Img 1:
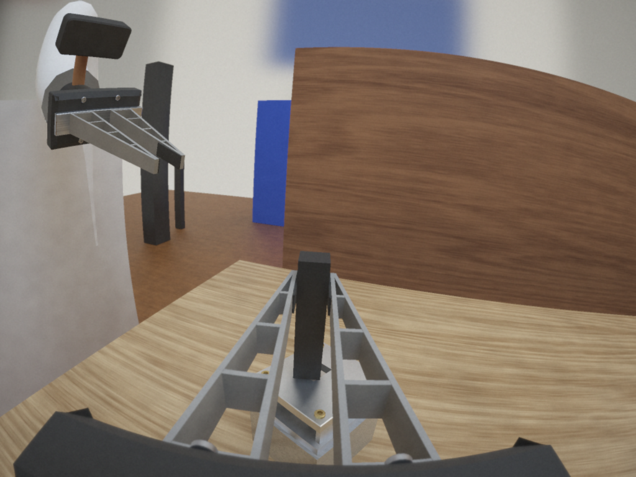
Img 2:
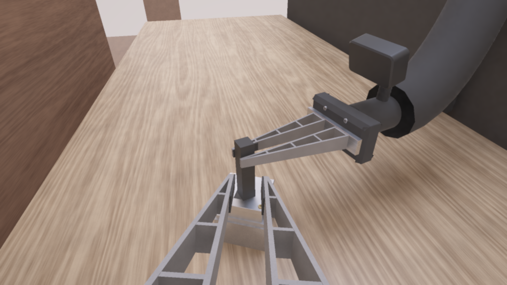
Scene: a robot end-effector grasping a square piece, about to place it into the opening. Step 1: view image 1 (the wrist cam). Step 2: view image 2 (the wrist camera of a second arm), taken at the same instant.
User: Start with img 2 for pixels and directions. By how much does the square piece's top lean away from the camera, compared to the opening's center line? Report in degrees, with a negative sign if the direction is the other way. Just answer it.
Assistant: 0
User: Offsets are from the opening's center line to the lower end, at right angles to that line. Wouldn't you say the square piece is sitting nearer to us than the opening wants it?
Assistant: Yes
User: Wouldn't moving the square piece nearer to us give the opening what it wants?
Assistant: No
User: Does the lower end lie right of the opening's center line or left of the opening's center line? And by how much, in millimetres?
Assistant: 4.6 mm right
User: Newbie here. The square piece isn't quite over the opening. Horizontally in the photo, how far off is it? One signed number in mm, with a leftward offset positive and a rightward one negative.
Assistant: -4.6 mm
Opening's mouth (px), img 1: x=313, y=369
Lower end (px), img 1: x=307, y=370
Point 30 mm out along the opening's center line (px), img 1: x=316, y=326
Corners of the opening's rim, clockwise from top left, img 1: x=294, y=368, x=312, y=357, x=332, y=369, x=313, y=381
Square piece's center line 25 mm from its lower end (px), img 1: x=309, y=335
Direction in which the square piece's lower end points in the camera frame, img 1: [-0.07, 0.96, 0.27]
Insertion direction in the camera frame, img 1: [-0.07, 0.96, 0.27]
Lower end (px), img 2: x=246, y=194
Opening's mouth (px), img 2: x=242, y=194
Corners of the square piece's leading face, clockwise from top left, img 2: x=237, y=192, x=249, y=188, x=255, y=196, x=243, y=201
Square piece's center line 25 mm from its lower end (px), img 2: x=245, y=177
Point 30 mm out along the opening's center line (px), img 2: x=241, y=173
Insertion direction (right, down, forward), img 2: [0.02, 0.83, 0.55]
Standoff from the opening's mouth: 1.3 mm
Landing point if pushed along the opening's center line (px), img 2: x=246, y=195
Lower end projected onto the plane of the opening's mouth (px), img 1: x=306, y=372
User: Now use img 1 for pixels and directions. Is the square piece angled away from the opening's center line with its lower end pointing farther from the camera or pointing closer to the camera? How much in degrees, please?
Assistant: 0°
